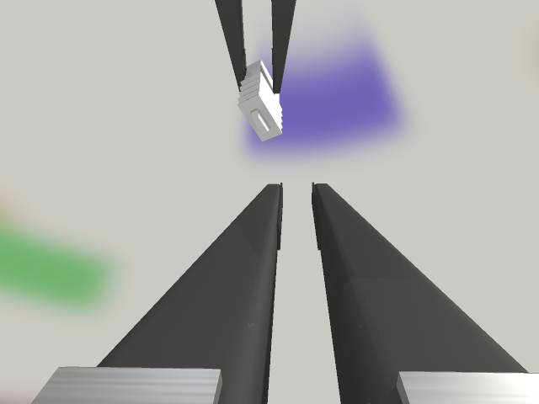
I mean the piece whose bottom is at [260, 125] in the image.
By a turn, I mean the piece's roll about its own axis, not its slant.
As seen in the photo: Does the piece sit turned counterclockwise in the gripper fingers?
yes
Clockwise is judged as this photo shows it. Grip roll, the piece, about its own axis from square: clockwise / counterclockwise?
counterclockwise
